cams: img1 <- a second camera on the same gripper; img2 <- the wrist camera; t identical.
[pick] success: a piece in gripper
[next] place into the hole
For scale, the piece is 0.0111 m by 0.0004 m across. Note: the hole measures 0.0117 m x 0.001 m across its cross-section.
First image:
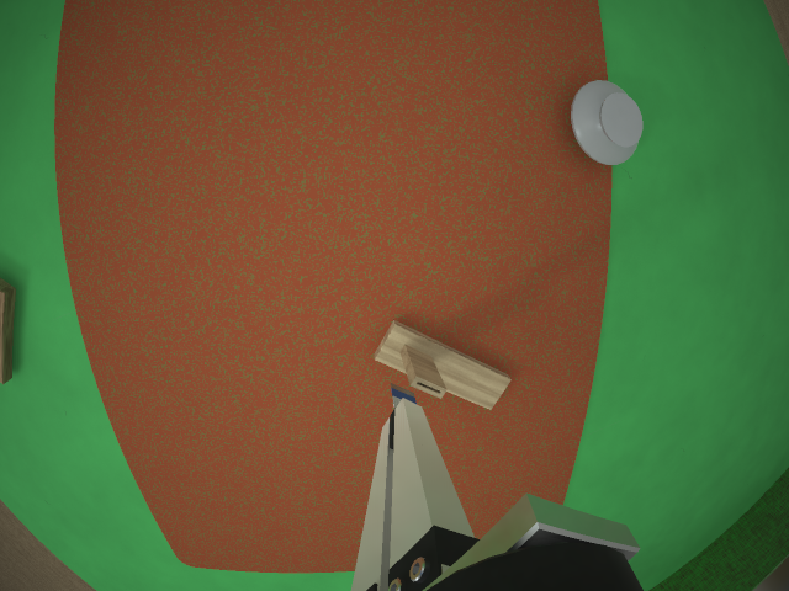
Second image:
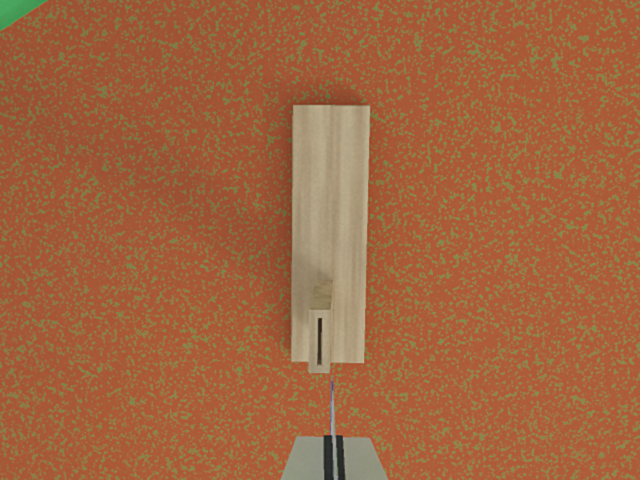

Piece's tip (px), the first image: x=402, y=388
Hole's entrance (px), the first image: x=428, y=387
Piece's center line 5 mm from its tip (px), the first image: x=403, y=394
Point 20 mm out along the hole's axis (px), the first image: x=438, y=412
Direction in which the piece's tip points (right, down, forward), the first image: [-0.09, -0.30, 0.95]
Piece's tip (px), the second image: x=331, y=397
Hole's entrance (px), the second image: x=319, y=341
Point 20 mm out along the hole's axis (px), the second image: x=315, y=369
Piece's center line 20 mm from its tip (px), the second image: x=332, y=433
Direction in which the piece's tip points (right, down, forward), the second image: [0.00, -0.15, 0.99]
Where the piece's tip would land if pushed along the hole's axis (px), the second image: x=331, y=390
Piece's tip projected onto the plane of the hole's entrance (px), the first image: x=400, y=383
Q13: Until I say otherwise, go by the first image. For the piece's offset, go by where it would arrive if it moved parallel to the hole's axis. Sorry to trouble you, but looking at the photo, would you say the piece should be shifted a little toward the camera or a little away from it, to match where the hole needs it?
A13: away
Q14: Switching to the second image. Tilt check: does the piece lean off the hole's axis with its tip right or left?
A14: Left
